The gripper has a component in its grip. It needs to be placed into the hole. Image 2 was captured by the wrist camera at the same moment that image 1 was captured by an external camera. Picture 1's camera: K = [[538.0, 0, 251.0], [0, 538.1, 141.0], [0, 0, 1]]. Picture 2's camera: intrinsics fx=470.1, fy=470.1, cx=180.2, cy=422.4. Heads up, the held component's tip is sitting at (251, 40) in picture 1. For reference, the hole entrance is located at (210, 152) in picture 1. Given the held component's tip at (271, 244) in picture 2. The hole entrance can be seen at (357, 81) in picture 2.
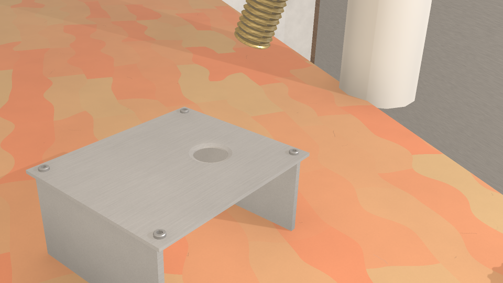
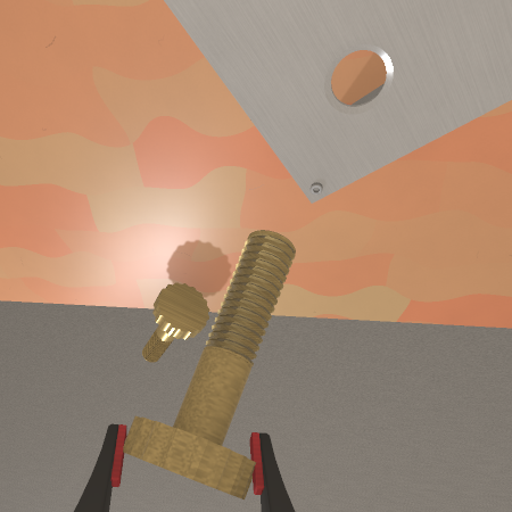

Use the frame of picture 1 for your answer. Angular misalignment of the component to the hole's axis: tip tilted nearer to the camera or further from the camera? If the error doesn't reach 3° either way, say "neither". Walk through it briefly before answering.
Tip at (251, 40)
10 mm back along its center line: (260, 18)
If it were straight, that would be at (252, 16)
The difference has a component of 0.6 px nearer to the camera
At about 0.6 px/mm, that's 0.6 / 0.6 = 1.0 mm
Its back end leans asin(1.0 / 10) = 6° that way, so its tip points further from the camera
Answer: Further
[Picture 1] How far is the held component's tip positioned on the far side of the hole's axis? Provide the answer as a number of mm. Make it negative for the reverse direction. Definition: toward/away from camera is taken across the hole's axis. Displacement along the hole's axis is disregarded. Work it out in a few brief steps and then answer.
Picture 1: tip at (251, 40), hole at (210, 152)
Picture 2: tip at (271, 244), hole at (357, 81)
Let g be the gap along the axis, d the offset away from picture 1's camera, and s the offset to the right in picture 1
s ≈ 17.1 mm
In picture 1 it looks 46.0 mm out along the axis: 0.89 g + 0.46 d - 0.02 s = 46.0
In picture 2 it looks -17.3 mm across the axis (right is positive): 0.97 d - 0.25 s = -17.3
Solving: g = 59.0 mm, d = -13.4 mm
Answer: -13.4
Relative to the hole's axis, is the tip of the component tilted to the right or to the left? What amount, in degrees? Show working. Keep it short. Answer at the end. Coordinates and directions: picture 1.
Tip at (251, 40)
10 mm back along its center line: (260, 18)
If it were straight, that would be at (252, 16)
The difference has a component of 7.5 px to the right
At about 2.49 px/mm, that's 7.5 / 2.49 = 3.0 mm
Its back end leans asin(3.0 / 10) = 17° that way, so its tip points to the left
Answer: 17° left
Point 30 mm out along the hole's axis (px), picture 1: (210, 94)
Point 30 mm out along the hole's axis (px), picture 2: (348, 141)
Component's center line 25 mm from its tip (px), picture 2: (243, 318)
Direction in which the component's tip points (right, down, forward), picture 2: [0.36, -0.93, 0.10]
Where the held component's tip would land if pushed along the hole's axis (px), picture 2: (300, 122)
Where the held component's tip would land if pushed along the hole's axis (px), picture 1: (246, 166)
